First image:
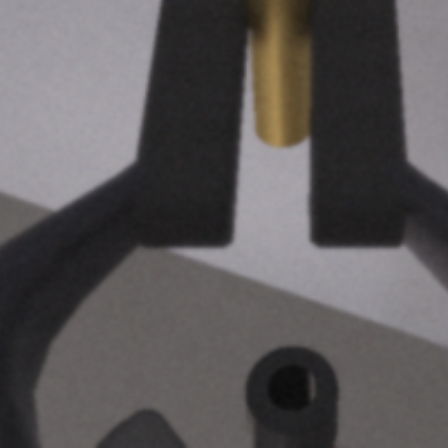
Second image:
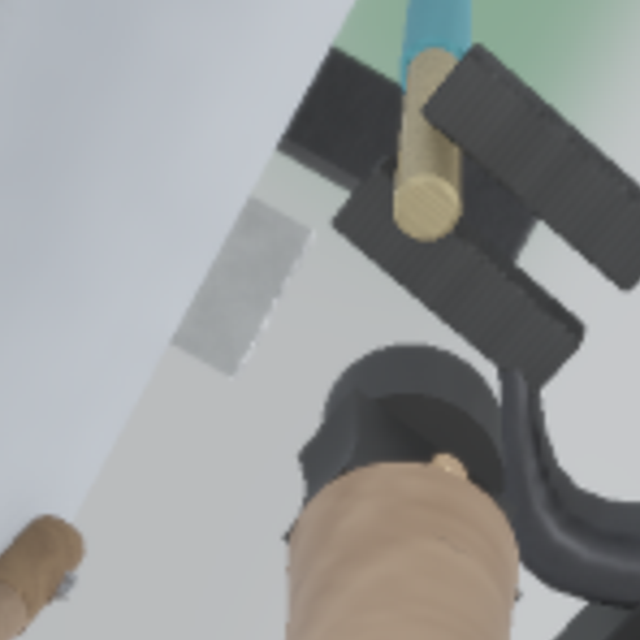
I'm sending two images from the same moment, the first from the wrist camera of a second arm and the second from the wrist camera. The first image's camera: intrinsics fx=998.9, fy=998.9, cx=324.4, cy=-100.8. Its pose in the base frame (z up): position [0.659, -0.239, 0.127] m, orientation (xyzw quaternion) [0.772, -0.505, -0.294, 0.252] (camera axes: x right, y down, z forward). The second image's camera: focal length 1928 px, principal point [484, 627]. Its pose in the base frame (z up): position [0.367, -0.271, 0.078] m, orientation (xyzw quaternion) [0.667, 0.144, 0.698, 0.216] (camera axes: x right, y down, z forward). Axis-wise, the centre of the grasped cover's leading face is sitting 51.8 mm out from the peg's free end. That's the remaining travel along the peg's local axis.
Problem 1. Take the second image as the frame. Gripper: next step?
It's lined up and straight, so push it straight on.
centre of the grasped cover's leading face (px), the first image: [291, 387]
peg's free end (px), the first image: [283, 130]
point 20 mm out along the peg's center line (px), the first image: [287, 243]
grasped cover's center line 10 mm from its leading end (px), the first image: [293, 426]
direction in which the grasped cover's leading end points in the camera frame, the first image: [0.00, -0.84, -0.55]
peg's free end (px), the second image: [426, 209]
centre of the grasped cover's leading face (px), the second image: [412, 426]
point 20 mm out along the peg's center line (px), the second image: [421, 280]
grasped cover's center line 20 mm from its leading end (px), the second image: [404, 550]
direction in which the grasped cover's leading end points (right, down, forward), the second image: [-0.01, -0.50, 0.87]
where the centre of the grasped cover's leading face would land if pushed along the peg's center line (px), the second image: [426, 209]
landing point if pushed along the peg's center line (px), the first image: [283, 130]
